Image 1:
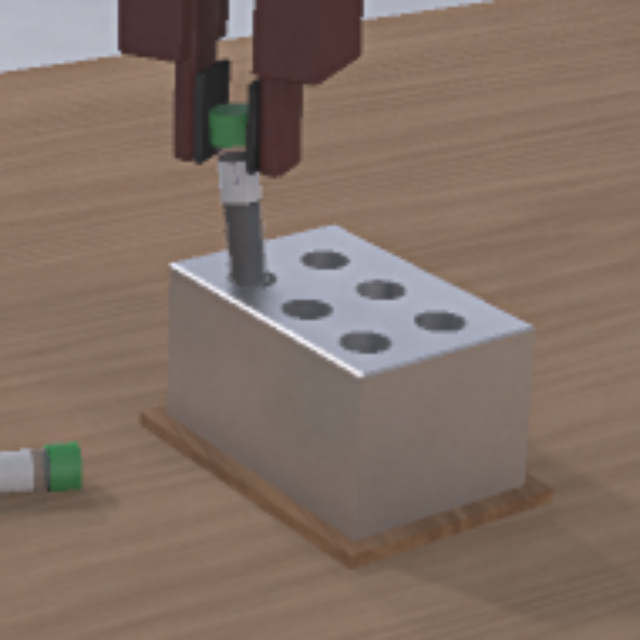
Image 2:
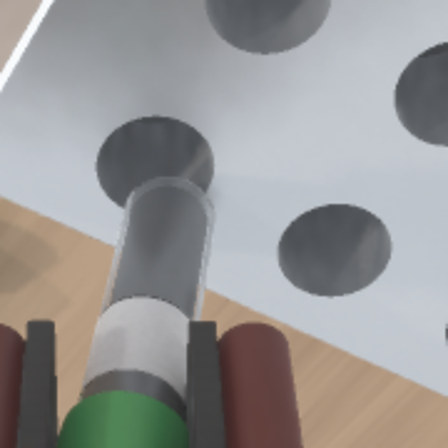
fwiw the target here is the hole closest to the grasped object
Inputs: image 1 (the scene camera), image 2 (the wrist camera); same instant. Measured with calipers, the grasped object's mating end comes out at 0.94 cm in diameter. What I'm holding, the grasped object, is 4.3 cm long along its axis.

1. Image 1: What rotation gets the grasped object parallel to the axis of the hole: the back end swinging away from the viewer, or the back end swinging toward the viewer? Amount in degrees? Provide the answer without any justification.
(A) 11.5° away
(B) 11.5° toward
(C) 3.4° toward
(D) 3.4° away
C
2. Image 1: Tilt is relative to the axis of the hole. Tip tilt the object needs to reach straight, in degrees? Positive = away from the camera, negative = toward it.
+3.4°
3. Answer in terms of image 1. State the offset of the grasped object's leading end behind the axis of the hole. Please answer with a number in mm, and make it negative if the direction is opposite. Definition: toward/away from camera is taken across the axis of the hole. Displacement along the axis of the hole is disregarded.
-5.2
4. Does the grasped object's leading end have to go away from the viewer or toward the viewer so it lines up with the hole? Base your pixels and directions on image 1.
away
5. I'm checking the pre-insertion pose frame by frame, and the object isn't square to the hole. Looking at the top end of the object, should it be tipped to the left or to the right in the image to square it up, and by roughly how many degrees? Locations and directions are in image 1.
To the right, about 6.8°
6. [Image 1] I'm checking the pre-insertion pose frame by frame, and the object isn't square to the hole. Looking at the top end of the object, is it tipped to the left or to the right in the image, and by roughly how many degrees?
To the left, about 6.8°
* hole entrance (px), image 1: (252, 278)
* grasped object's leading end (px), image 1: (249, 283)
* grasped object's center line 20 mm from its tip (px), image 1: (241, 204)
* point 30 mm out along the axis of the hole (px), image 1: (255, 160)
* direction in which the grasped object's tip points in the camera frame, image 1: [0.10, 0.96, 0.27]
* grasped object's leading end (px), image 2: (170, 210)
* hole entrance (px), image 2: (155, 167)
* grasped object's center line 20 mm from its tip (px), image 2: (147, 329)
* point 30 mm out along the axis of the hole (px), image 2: (161, 353)
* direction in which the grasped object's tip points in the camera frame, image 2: [0.13, -0.55, 0.83]
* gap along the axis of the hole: 0.7 mm
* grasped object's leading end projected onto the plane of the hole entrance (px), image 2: (170, 207)
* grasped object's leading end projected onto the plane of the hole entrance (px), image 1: (249, 286)
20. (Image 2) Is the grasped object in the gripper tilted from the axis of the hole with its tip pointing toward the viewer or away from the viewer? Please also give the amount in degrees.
0.6° away
